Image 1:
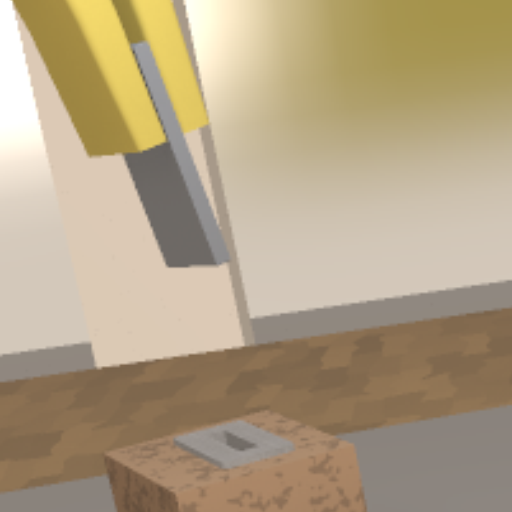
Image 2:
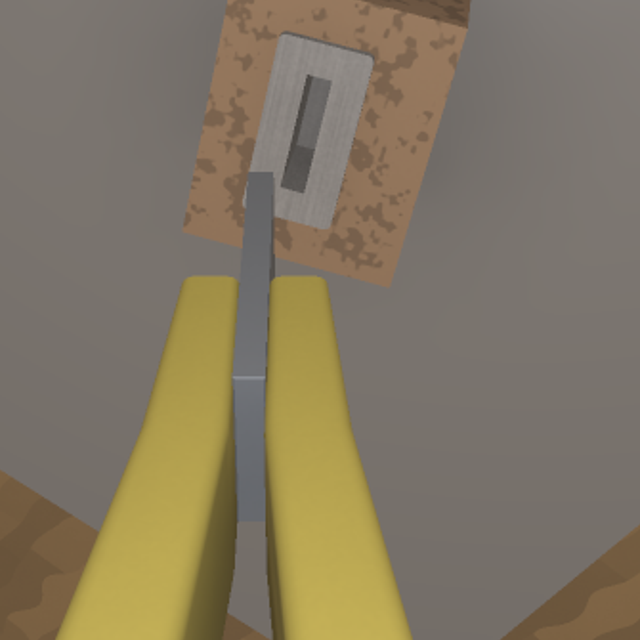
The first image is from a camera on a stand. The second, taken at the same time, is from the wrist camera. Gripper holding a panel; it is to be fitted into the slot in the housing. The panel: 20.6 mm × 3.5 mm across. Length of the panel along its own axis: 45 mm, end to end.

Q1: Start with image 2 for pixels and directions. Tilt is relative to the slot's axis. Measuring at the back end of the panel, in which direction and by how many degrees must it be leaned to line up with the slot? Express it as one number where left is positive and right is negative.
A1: +9°
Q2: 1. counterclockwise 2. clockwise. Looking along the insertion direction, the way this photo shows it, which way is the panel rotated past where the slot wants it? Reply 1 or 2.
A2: 1
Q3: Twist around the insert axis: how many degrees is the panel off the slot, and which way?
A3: 12°, counterclockwise
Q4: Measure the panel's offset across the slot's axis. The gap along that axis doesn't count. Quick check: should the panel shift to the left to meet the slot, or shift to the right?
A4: It should shift to the right.
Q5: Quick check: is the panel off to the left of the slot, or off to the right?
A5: It's off to the left.
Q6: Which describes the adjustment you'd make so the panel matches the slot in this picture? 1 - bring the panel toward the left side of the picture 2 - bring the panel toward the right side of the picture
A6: 2
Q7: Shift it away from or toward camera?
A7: Away
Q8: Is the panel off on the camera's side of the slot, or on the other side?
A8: the camera's side
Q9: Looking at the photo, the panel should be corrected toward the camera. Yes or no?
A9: No
